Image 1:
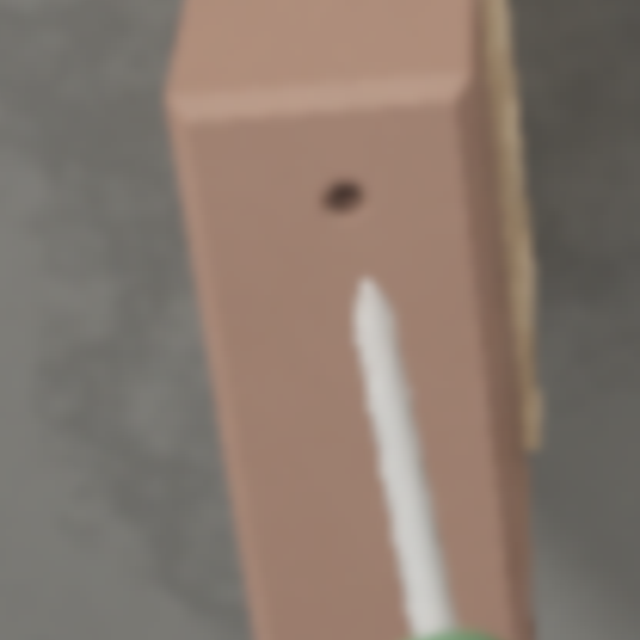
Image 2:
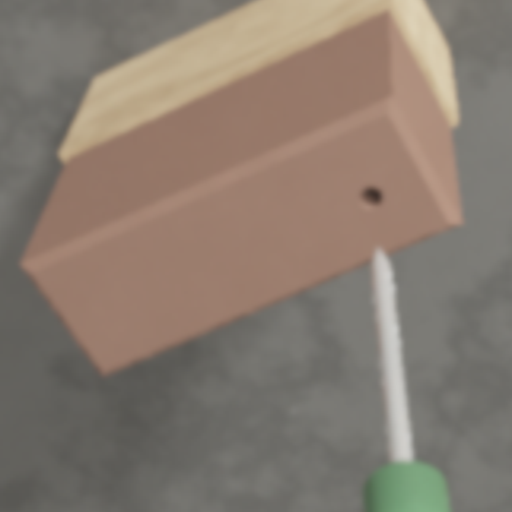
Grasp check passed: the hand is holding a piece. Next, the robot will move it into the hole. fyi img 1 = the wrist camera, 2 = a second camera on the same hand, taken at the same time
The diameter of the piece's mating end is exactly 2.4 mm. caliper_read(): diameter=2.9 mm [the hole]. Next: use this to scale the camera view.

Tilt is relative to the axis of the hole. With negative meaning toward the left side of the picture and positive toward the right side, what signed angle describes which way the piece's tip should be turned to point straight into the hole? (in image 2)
+3.5°
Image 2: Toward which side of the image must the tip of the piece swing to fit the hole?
Right
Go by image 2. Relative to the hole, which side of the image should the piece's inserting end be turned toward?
Right
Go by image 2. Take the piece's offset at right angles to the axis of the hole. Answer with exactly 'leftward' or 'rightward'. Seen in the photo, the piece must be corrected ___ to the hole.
leftward
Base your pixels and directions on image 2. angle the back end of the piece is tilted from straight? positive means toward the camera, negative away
-7.4°
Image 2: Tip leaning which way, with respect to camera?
Toward the camera.
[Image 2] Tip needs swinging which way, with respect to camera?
Away from the camera.
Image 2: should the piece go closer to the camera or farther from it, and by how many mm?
closer to the camera, 1.8 mm
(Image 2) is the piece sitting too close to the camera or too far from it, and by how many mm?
too far from the camera, 1.8 mm
